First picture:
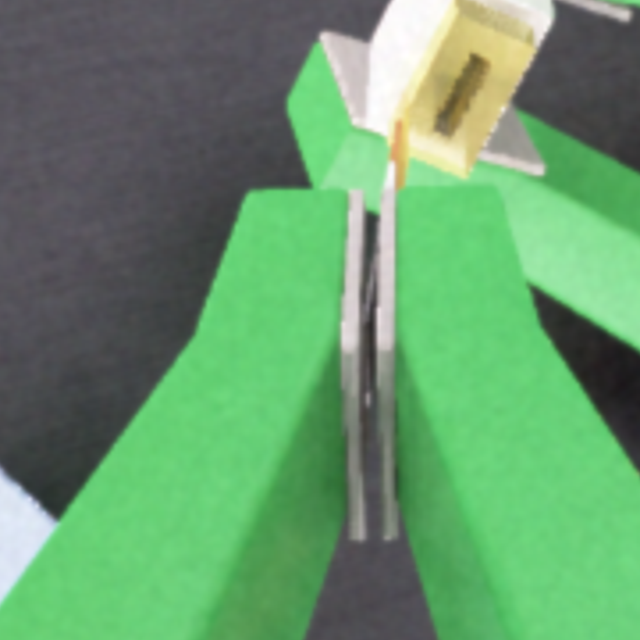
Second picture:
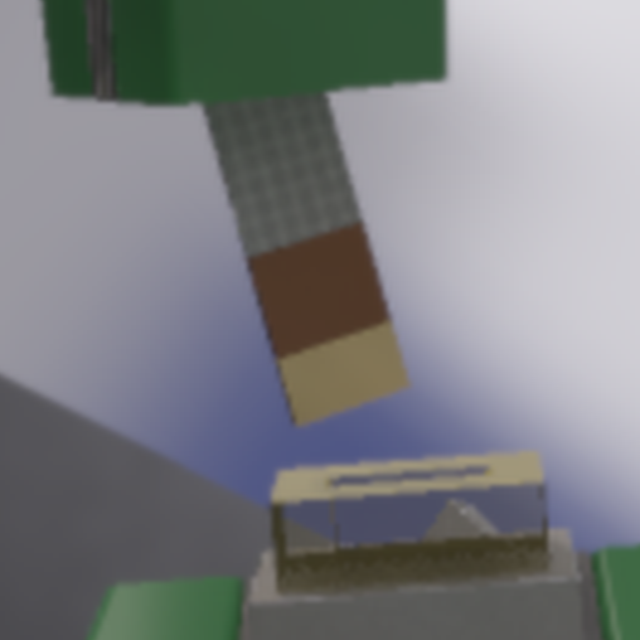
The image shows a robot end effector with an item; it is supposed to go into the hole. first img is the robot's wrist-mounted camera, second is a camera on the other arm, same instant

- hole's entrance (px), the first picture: [461, 97]
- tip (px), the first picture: [405, 124]
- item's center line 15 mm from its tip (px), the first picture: [386, 235]
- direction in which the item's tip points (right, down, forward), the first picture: [0.03, -0.52, 0.85]
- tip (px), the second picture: [352, 406]
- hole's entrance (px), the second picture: [408, 475]
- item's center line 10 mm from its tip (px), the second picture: [305, 239]
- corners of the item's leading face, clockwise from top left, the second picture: [293, 427], [406, 386], [411, 386], [297, 427]
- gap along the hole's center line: 3.3 mm
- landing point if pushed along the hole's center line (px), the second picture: [357, 463]
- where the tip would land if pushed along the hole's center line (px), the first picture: [405, 107]

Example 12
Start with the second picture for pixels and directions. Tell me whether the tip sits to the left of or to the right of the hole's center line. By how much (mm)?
2.8 mm left

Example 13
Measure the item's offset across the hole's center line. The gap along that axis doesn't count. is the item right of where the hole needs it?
no

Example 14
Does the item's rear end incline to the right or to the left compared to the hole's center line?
left

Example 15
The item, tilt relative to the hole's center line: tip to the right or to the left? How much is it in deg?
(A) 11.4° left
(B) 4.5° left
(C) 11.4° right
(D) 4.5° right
C

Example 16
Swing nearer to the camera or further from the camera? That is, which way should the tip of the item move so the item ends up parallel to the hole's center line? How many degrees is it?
1.4° further

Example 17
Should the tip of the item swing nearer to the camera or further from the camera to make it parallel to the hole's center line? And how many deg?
1.4° further

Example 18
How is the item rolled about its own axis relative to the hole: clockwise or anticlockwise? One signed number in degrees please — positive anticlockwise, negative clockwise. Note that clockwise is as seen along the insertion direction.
26.3

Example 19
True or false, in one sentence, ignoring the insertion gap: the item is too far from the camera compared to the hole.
True, it is too far from the camera.

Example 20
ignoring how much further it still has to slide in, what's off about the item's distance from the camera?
it's too far
